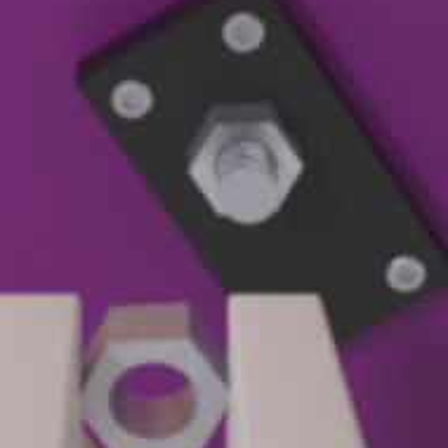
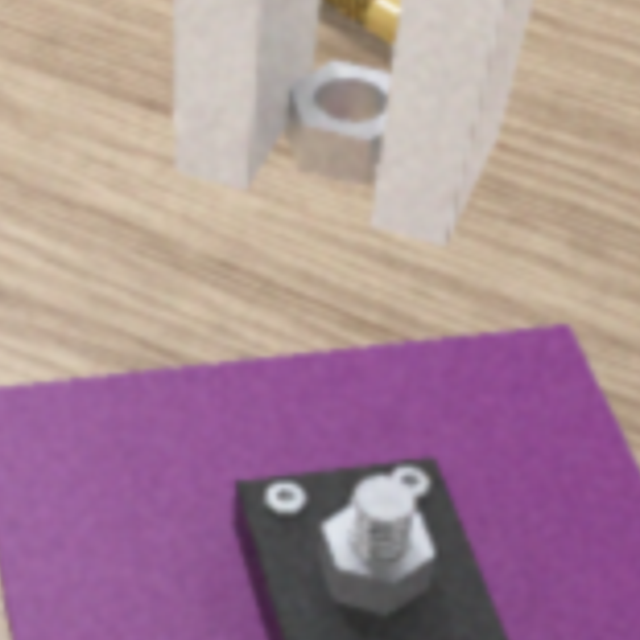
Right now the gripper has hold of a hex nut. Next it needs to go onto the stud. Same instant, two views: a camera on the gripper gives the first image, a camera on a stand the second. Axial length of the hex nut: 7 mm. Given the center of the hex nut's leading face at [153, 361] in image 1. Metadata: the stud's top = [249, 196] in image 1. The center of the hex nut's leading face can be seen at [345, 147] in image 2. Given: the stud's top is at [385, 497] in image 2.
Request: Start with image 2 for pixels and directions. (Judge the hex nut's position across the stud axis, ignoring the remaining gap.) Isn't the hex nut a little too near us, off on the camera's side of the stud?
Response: No
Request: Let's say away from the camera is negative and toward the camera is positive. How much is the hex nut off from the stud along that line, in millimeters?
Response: -8.4 mm
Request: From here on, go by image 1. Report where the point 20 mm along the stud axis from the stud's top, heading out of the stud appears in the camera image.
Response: [258, 275]
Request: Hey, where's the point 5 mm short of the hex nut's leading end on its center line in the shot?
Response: [153, 390]
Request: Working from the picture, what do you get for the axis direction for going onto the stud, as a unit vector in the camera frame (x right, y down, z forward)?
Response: [0.00, -0.32, 0.95]
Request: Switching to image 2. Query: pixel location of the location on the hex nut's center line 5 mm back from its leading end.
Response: [350, 112]
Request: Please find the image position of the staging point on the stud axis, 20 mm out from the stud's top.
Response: [403, 384]
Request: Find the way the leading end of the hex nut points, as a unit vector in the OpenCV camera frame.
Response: [-0.07, 0.71, 0.70]
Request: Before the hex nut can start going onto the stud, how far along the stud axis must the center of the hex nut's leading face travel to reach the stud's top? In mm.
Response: 47.7 mm
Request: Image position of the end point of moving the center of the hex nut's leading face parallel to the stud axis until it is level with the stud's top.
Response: [310, 439]
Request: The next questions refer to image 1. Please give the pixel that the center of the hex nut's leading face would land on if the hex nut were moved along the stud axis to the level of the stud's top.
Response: [153, 153]
